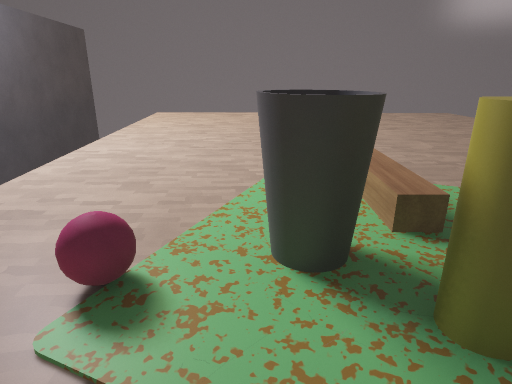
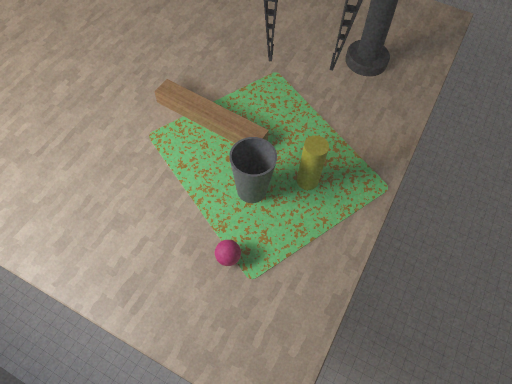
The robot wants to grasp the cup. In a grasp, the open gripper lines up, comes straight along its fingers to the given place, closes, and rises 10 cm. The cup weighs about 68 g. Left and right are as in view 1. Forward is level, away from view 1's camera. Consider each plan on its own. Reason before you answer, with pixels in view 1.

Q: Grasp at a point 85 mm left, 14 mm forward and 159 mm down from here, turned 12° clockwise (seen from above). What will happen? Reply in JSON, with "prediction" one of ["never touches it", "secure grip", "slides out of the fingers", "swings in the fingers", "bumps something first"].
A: Open fingertips: (307, 149) and (358, 181)
Their height above the table: 62 mm
Way in: clear.
The fingers overlap it by 44 mm from their tips.
Width at the pads: 63 mm
Once gripped, the pads press on it about 20° from head-on.
Weight: about 68 g
Center of mass: (313, 180)
The pads can hold that.
Answer: {"prediction": "secure grip"}

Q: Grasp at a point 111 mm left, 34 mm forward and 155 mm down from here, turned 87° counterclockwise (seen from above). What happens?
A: Open fingertips: (225, 153) and (336, 146)
Their height above the table: 66 mm
Way in: clear.
The fingers overlap it by 40 mm from their tips.
They meet a corner or a slope.
That's too steep for friction to hold.
Answer: It slips out as the fingers close.

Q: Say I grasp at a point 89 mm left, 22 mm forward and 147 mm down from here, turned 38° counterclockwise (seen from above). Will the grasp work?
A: Open fingertips: (266, 136) and (388, 148)
Their height above the table: 74 mm
Way in: clear.
The fingers overlap it by 32 mm from their tips.
Width at the pads: 66 mm
Once gripped, the pads press on it about 15° from head-on.
Weight: about 68 g
Center of mass: (313, 180)
The pads can hold that.
Answer: Yes.

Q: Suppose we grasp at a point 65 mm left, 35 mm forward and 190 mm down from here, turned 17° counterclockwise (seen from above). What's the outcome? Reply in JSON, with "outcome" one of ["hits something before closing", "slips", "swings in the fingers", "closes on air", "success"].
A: Open fingertips: (306, 184) and (401, 216)
Their height above the table: 31 mm
Way in: clear.
Between the pads: nothing. They close 4 mm to the side of it.
Answer: {"outcome": "closes on air"}
